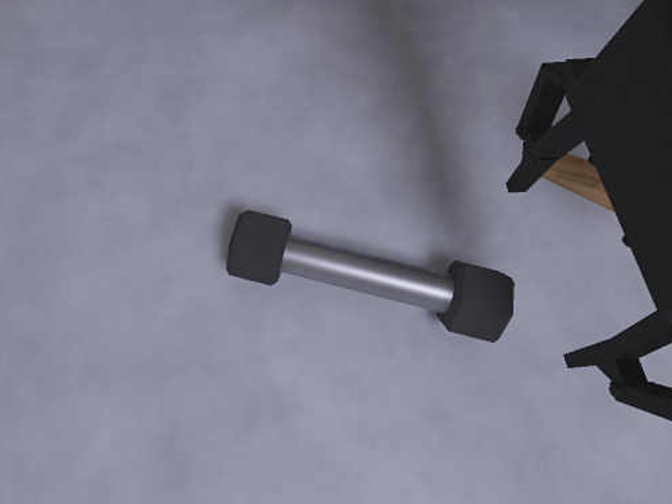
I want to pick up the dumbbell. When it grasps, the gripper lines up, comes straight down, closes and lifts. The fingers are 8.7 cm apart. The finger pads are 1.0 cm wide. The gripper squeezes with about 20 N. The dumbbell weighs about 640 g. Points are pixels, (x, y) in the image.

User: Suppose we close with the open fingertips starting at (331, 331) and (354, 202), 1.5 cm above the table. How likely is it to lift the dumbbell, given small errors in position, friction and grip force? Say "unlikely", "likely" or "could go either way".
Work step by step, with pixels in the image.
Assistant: Way in: clear.
The fingers overlap it by 1.7 cm from their tips.
Width at the pads: 2.4 cm
Once gripped, the pads press on it head-on.
Weight: about 640 g
Center of mass: (364, 272), 1.3 cm horizontally from the middle of where it's gripped
The pads can hold that.
Answer: likely
